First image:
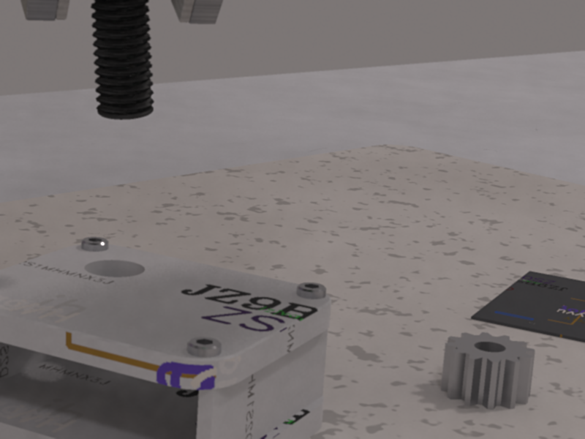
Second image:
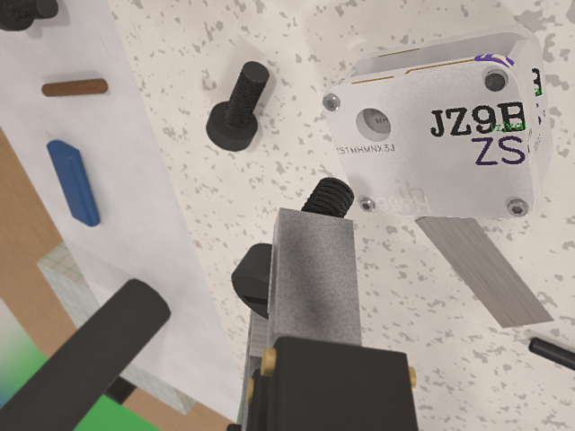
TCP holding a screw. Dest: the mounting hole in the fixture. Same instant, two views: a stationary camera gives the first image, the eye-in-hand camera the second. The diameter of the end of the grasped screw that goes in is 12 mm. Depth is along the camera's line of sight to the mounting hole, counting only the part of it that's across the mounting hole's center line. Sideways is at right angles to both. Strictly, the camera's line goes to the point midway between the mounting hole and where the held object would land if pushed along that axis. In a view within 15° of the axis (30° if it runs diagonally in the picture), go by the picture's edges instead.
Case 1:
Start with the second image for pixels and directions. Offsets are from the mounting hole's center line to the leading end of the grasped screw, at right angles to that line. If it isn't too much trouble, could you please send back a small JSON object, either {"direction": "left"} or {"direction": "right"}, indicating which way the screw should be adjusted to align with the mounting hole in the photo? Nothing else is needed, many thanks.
{"direction": "left"}

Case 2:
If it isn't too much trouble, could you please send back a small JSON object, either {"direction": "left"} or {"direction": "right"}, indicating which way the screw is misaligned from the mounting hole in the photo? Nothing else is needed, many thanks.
{"direction": "right"}

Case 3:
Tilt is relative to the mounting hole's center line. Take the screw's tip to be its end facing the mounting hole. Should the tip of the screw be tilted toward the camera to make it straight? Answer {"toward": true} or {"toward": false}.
{"toward": false}

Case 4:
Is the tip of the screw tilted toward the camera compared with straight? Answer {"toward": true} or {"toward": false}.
{"toward": true}

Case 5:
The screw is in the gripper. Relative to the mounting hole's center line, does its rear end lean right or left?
Right

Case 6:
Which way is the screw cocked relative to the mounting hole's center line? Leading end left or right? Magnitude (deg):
Left, 6°
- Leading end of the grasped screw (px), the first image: (125, 112)
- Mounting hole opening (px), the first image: (114, 268)
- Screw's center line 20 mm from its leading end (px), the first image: (120, 16)
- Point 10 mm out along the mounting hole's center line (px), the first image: (116, 223)
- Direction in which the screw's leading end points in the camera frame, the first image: [0.01, 0.93, 0.35]
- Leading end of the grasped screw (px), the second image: (336, 190)
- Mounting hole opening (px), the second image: (373, 125)
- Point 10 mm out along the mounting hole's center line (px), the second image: (360, 140)
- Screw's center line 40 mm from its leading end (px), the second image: (270, 297)
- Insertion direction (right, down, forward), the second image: [0.52, -0.60, 0.61]
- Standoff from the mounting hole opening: 35 mm
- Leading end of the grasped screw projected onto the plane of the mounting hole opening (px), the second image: (384, 132)
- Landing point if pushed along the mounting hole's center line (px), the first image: (119, 274)
